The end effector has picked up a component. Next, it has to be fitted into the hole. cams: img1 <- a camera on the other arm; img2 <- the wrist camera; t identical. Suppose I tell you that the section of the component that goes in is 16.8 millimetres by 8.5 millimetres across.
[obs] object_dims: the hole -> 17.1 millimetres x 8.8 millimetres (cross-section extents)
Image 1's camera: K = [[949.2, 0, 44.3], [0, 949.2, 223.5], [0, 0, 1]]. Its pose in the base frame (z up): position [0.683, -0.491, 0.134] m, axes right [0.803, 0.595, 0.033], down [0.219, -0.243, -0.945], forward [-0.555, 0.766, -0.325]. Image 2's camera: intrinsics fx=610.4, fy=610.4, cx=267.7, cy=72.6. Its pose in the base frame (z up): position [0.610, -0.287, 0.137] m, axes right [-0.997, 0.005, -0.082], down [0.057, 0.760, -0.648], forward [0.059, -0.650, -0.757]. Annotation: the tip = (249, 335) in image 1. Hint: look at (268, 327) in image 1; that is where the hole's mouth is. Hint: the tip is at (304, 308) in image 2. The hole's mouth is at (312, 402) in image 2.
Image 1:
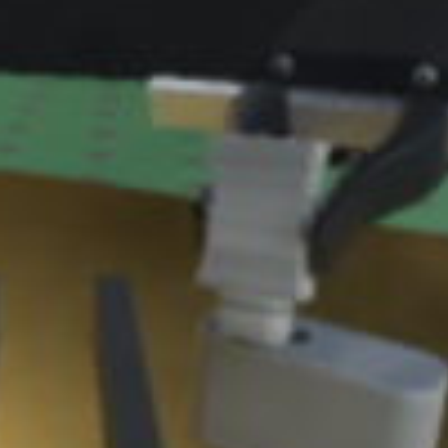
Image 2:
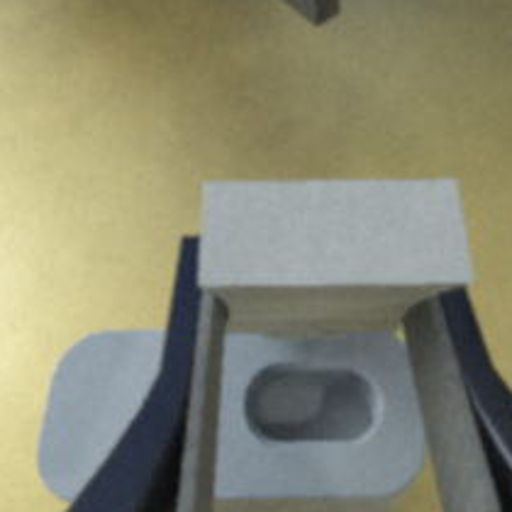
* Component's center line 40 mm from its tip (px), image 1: (268, 145)
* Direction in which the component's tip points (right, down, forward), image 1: [-0.07, 0.99, 0.13]
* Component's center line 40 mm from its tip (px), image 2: (331, 234)
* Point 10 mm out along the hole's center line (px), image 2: (310, 383)
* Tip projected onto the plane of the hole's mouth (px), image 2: (304, 314)
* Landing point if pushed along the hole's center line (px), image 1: (248, 346)

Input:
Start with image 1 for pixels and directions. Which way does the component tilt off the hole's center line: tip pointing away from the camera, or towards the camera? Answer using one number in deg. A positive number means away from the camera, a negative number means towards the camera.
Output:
-11.9

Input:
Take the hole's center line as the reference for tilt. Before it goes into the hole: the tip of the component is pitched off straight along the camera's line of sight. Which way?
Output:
Toward the lens

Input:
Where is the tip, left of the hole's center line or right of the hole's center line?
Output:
Left

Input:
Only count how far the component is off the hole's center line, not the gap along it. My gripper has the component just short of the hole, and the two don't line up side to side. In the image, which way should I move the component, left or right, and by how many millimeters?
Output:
Right, 3.8 mm

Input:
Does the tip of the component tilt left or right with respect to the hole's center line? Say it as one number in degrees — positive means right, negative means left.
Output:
0.7

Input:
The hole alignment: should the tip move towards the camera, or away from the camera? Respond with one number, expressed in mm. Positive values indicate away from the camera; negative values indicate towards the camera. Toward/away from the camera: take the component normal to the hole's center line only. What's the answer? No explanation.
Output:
11.1

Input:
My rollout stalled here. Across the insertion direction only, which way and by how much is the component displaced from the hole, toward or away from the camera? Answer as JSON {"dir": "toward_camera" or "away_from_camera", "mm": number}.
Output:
{"dir": "toward_camera", "mm": 11.1}

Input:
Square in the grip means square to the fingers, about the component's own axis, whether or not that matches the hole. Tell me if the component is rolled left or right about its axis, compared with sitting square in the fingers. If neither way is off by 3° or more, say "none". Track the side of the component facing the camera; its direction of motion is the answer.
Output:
none

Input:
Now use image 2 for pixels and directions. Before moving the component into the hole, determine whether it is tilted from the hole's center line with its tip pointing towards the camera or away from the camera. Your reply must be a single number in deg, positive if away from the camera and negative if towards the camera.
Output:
11.2
